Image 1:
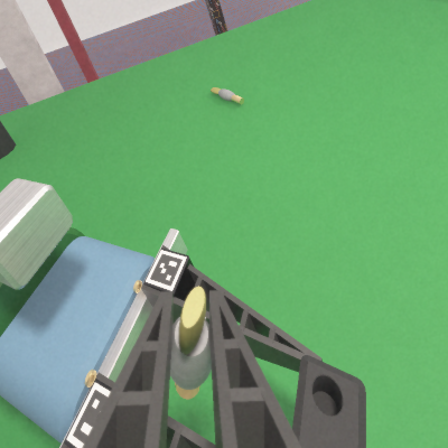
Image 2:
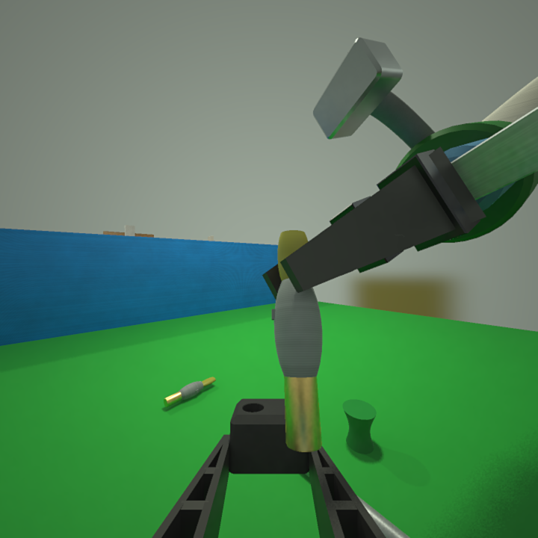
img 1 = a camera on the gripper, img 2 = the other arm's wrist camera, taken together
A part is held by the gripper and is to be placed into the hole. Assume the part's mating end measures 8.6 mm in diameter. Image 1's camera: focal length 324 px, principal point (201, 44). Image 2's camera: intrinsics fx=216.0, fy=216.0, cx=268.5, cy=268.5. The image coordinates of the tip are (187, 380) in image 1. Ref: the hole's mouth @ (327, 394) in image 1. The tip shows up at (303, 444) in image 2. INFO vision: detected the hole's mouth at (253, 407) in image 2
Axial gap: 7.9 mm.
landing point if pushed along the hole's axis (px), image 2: (304, 483)
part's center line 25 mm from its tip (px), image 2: (298, 336)
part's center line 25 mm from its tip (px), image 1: (189, 354)
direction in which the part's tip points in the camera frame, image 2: [0.01, 0.93, -0.36]

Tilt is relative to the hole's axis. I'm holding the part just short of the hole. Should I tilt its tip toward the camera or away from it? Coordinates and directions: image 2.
Away from the camera.

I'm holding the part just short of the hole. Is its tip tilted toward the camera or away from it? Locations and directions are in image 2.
Toward the camera.

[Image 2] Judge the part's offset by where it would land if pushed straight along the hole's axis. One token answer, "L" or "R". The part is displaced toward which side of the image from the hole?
R

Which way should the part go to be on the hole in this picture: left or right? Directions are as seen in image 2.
left
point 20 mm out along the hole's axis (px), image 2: (253, 356)
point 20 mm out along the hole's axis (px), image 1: (332, 370)
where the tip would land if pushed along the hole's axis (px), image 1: (191, 388)

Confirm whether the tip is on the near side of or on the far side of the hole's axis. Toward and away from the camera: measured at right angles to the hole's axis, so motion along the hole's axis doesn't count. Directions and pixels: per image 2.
near side

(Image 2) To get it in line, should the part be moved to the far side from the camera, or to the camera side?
To the far side from the camera, 41.3 mm.
